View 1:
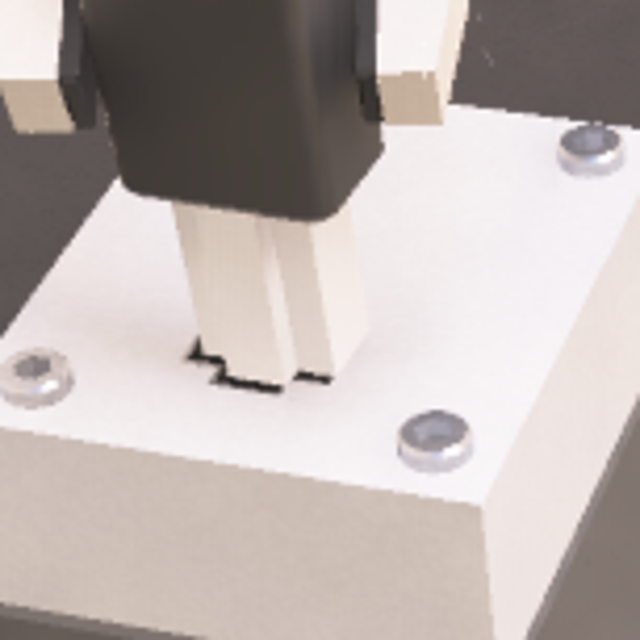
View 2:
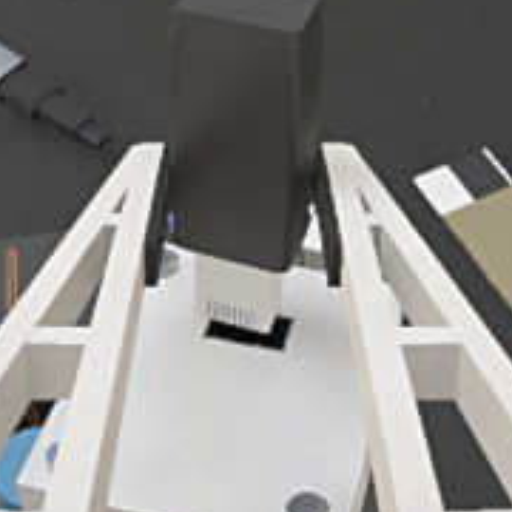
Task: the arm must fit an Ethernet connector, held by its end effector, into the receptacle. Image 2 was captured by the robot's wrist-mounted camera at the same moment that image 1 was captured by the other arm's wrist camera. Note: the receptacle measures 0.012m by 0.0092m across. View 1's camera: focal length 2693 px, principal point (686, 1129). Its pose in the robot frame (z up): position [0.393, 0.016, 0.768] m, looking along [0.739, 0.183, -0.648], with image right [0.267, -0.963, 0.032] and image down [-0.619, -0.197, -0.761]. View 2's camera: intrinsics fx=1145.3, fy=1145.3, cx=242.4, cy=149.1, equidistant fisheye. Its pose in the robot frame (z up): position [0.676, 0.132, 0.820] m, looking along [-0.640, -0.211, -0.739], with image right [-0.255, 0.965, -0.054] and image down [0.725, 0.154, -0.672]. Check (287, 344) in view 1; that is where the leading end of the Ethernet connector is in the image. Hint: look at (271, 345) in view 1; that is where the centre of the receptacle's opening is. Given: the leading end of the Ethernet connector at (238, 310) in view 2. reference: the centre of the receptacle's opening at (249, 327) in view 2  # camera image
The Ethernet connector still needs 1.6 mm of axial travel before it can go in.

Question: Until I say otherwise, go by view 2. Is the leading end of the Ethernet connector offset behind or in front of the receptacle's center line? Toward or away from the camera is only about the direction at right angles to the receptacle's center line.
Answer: behind
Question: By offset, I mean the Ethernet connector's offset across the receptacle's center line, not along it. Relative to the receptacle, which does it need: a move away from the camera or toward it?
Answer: toward
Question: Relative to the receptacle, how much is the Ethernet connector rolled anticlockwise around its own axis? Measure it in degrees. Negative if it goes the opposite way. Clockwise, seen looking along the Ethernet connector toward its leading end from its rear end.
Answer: -4
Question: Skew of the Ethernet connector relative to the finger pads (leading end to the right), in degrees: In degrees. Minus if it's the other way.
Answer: -2
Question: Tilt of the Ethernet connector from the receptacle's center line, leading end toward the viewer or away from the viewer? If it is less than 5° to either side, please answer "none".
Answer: none
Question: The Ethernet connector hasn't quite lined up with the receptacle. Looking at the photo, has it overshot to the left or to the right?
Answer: It has overshot to the left.
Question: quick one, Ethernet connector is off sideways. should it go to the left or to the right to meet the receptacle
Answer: to the right
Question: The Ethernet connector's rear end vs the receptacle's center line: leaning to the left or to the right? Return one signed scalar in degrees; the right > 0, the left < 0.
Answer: 2
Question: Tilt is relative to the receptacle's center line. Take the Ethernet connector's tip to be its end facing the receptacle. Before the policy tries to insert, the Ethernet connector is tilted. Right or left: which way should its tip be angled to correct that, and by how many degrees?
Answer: Right, 2 degrees
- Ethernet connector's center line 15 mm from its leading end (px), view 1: (255, 173)
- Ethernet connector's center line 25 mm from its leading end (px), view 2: (242, 184)
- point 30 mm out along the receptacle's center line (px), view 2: (249, 172)
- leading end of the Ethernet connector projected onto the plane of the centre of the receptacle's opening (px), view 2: (238, 317)
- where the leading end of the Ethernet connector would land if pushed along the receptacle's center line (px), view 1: (290, 361)
